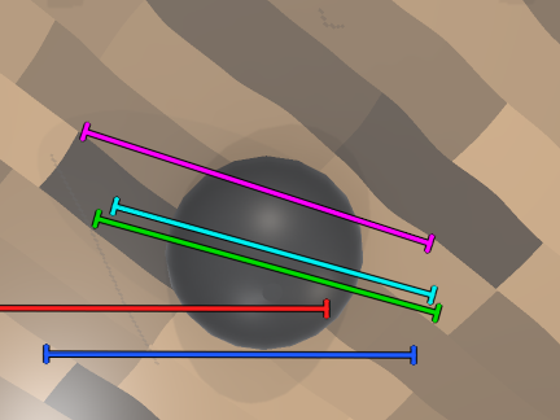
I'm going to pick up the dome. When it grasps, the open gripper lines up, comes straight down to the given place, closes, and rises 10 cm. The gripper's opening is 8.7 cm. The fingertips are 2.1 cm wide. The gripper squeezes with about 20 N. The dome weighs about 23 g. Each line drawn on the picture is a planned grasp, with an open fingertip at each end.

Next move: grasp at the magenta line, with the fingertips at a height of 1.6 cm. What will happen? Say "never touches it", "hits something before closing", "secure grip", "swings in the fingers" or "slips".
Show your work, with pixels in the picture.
Open fingertips: (85, 131) and (429, 243)
Way in: clear.
The fingers overlap it by 0.8 cm from their tips.
They meet a corner or a slope.
That's too steep for friction to hold.
Answer: slips
